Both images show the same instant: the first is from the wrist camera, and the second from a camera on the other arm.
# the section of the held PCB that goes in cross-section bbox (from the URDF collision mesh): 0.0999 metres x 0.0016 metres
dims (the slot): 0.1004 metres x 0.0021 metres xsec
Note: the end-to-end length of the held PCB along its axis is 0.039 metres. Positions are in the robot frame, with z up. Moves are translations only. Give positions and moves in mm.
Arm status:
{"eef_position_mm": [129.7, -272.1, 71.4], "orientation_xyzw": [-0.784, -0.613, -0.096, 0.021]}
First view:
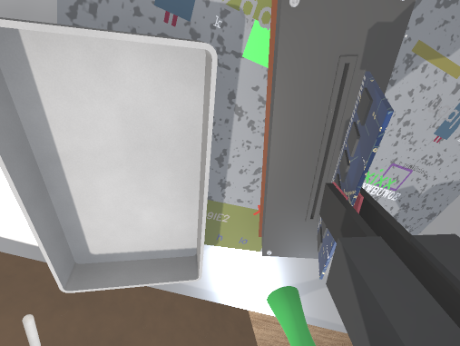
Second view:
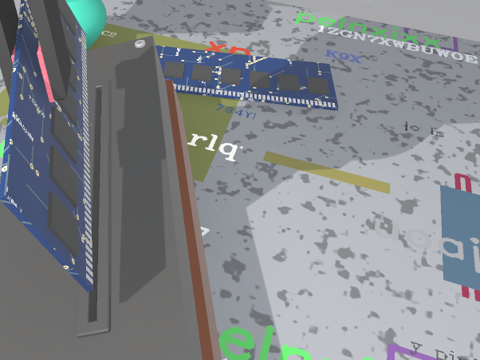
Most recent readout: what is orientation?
[-0.784, -0.613, -0.096, 0.021]

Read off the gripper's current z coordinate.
71.4
